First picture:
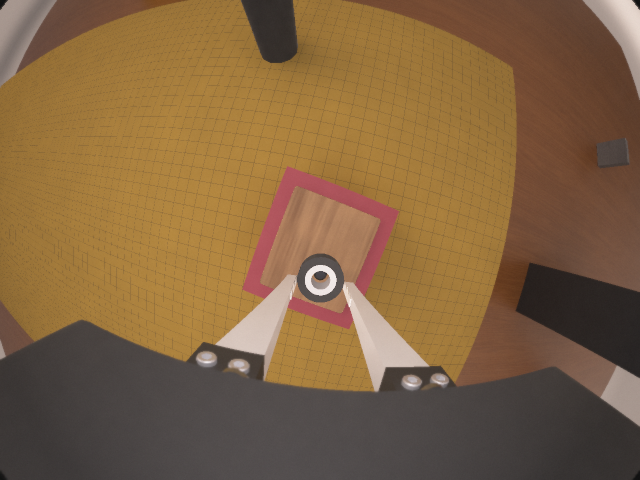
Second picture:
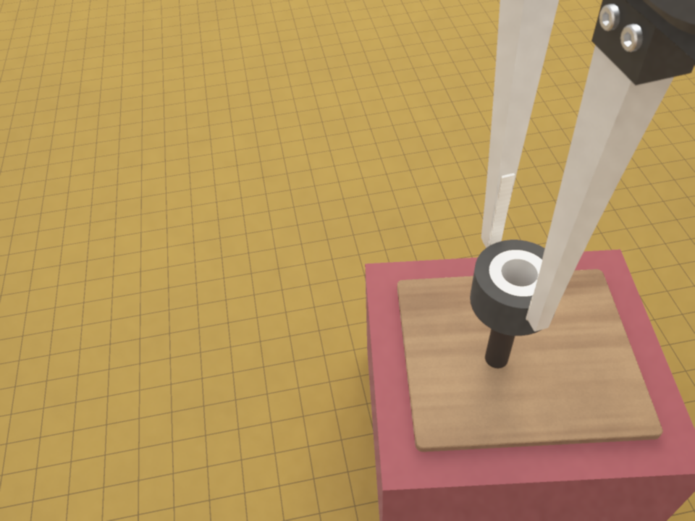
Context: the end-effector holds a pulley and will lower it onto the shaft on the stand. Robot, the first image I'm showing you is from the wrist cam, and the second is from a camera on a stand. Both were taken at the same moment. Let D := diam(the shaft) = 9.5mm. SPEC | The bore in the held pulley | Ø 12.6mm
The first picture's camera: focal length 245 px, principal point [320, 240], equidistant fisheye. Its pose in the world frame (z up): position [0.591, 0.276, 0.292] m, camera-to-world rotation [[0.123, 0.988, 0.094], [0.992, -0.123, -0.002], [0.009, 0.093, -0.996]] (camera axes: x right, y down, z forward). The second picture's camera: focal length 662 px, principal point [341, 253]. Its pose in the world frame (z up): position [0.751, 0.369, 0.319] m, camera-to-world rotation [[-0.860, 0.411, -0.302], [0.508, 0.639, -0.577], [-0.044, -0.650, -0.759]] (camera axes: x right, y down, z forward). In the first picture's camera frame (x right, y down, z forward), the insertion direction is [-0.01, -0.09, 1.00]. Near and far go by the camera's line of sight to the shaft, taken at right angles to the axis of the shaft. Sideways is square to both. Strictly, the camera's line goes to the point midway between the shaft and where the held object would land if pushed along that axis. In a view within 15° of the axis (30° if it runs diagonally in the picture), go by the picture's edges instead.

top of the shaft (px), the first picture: [320, 274]
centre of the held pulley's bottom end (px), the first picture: [320, 274]
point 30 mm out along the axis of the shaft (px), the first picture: [320, 286]
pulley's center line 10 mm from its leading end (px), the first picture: [320, 277]
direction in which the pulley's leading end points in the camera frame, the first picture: [-0.01, -0.09, 1.00]
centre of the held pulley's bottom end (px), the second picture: [512, 302]
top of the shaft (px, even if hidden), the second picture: [510, 305]
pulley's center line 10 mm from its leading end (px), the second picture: [516, 285]
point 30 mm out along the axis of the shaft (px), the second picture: [523, 251]
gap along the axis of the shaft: 2 mm
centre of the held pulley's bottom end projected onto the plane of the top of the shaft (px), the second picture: [511, 304]
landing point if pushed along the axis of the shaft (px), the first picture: [320, 273]
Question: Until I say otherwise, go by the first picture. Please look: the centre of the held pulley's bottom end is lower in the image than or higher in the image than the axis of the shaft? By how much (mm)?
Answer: higher, 1 mm
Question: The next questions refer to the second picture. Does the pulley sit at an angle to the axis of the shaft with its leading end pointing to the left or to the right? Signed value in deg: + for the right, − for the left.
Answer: 0
